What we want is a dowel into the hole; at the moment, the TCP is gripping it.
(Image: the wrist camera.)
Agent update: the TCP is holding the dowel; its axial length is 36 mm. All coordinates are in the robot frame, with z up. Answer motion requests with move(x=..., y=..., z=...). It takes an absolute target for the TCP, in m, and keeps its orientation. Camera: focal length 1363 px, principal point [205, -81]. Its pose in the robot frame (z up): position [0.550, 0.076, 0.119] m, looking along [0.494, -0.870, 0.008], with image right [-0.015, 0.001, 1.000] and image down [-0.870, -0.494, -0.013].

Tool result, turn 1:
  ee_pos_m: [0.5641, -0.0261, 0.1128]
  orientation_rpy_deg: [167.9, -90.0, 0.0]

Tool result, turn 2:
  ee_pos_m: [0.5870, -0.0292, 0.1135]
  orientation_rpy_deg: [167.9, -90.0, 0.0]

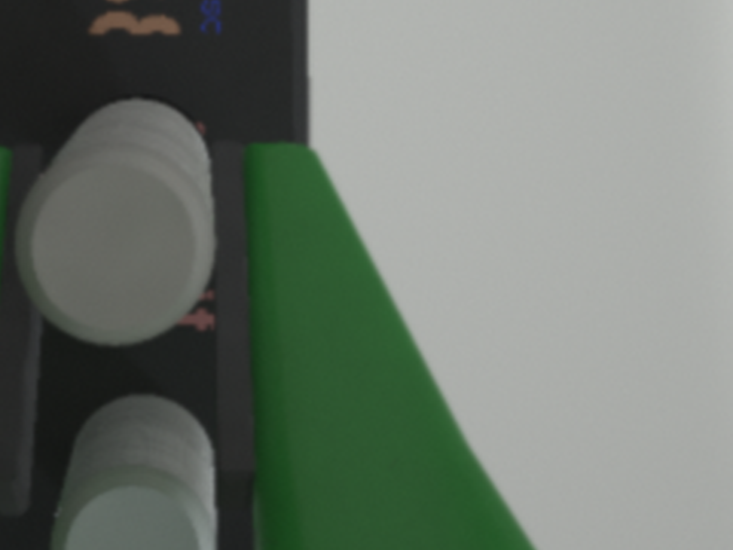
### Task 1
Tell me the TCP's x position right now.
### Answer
0.5870
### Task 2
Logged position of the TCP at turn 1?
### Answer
[0.5641, -0.0261, 0.1128]
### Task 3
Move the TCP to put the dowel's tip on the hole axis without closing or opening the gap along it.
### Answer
move(x=0.5870, y=-0.0292, z=0.1135)
